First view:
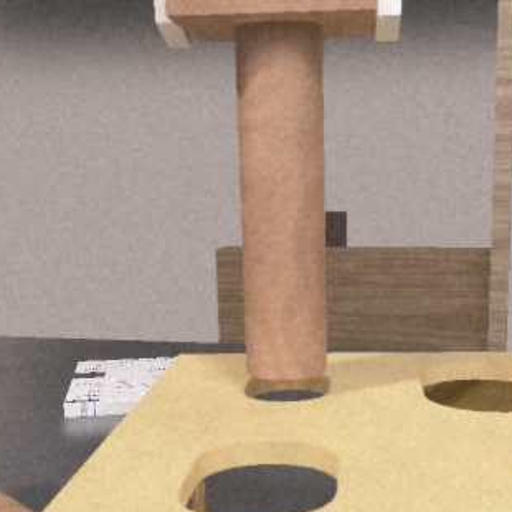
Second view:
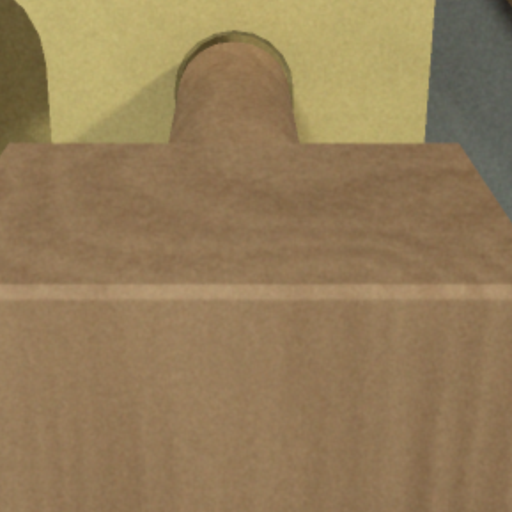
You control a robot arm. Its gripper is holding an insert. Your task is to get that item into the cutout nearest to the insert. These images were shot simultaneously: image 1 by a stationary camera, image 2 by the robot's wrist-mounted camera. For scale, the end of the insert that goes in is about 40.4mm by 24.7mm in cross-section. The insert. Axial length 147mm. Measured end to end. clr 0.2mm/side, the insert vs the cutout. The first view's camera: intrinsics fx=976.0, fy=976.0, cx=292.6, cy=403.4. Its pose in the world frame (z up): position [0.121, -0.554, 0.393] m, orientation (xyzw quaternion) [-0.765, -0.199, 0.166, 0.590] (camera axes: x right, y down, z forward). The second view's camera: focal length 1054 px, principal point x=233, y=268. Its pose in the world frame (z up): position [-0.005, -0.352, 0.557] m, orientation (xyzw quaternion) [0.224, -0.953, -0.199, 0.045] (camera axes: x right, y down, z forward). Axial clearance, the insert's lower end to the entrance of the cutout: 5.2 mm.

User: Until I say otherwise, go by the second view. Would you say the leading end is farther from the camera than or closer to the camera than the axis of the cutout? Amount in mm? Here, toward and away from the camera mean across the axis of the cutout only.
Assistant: 0 mm
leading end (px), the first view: x=287, y=369
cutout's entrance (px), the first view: x=288, y=385
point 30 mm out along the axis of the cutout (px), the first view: x=286, y=292
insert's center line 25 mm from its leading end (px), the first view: x=285, y=291
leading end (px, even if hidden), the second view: x=233, y=130
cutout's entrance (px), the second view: x=234, y=124
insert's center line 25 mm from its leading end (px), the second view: x=233, y=164
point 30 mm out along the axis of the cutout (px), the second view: x=233, y=164
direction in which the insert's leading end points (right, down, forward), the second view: [0.00, -0.40, 0.92]
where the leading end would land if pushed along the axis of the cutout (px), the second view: x=233, y=123
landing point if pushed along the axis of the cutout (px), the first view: x=288, y=385
